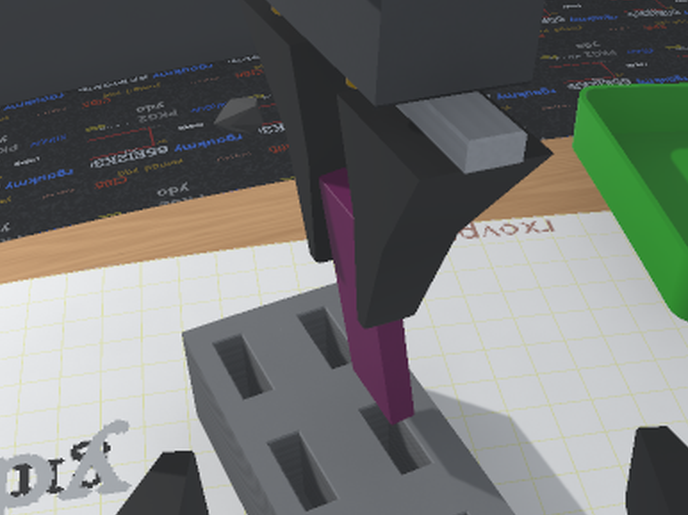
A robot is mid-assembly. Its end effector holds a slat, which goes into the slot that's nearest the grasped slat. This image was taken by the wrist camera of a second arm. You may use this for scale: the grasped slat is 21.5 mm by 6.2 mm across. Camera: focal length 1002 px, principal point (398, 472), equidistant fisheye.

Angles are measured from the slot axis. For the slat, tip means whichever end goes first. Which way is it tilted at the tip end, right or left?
right

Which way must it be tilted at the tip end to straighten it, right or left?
left

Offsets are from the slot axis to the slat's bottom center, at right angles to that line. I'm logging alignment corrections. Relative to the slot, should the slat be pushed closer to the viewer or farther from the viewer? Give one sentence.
It should be pushed closer to the viewer.

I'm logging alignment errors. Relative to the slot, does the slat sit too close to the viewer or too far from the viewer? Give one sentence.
It sits too far from the viewer.

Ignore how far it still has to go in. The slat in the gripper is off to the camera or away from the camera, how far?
Away from the camera, 5.9 mm.

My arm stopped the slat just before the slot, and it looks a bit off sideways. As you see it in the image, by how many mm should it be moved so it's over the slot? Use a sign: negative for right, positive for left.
-3.2 mm
